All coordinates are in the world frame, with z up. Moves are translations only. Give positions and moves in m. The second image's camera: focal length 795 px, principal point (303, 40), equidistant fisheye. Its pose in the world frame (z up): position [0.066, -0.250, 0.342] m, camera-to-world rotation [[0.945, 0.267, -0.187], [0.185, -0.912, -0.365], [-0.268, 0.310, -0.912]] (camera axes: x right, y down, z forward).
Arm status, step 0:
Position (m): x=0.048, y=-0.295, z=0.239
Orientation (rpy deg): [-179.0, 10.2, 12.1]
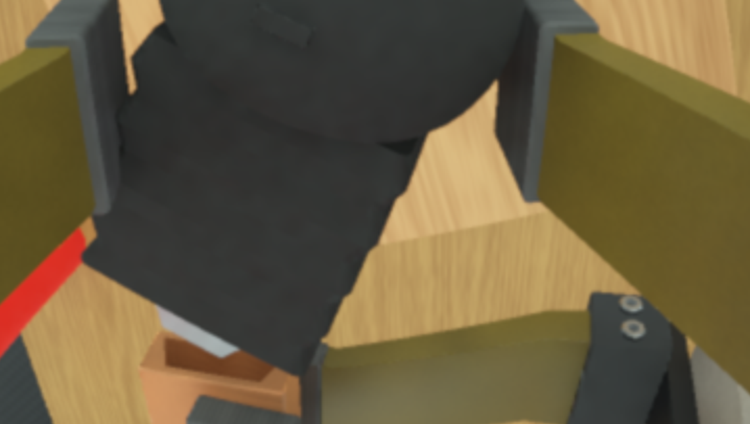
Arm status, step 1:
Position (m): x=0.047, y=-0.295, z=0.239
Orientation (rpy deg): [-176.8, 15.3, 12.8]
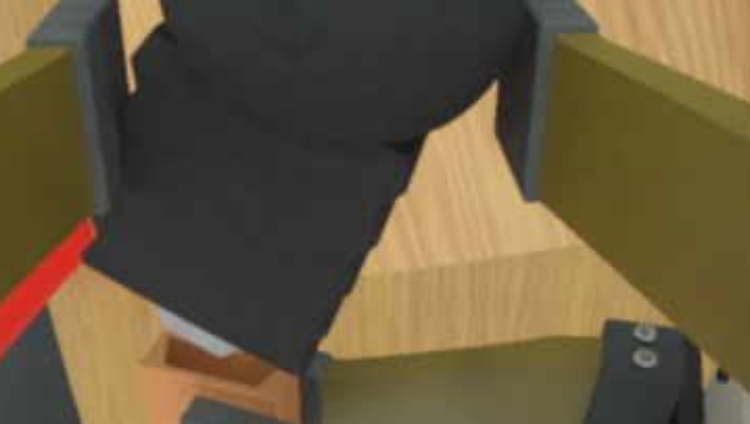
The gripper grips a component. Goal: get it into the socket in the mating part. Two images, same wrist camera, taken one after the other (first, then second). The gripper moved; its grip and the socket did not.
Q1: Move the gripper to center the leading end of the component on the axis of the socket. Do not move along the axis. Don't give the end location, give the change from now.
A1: x=0.003, y=0.001, z=-0.001

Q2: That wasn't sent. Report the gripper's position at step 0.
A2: x=0.048, y=-0.295, z=0.239
